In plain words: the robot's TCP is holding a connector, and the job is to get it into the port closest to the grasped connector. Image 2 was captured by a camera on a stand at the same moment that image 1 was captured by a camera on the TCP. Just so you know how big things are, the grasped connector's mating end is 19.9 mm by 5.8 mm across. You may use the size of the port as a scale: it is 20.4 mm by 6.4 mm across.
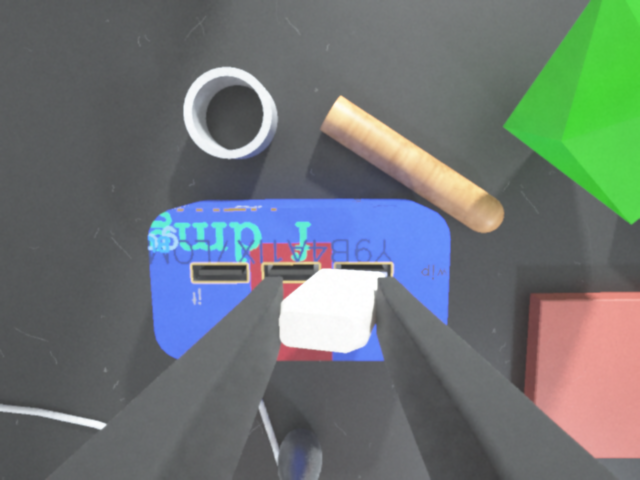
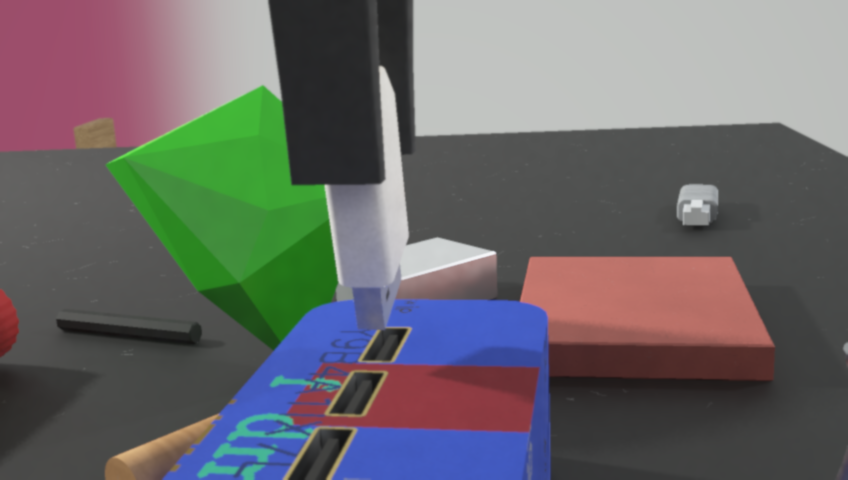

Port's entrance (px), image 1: (363, 272)
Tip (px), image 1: (358, 279)
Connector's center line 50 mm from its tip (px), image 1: (316, 330)
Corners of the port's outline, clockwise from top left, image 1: (335, 264), (391, 263), (391, 280), (335, 280)
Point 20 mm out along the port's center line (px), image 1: (367, 286)
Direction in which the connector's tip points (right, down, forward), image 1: [0.28, -0.17, 0.94]
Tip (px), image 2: (380, 303)
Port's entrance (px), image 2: (386, 344)
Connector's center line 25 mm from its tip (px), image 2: (368, 200)
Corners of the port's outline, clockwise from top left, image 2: (381, 328), (409, 328), (390, 361), (361, 361)
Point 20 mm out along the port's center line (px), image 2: (380, 256)
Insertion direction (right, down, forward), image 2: [0.05, 0.97, 0.25]
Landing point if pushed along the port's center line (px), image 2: (383, 348)
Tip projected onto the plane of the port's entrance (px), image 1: (356, 272)
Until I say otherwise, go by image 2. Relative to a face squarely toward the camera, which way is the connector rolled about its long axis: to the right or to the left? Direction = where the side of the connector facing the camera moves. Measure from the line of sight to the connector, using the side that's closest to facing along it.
Left
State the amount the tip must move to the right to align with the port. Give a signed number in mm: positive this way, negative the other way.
0.7
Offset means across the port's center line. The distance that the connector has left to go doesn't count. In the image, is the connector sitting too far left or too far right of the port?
Left
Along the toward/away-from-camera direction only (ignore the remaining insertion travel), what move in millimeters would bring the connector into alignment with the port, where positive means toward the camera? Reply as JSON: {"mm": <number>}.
{"mm": -2.4}
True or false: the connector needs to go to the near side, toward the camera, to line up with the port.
False
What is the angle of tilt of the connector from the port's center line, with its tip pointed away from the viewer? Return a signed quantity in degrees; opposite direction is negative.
15
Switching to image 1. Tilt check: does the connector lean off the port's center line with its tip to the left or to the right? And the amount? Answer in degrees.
Right, 15°
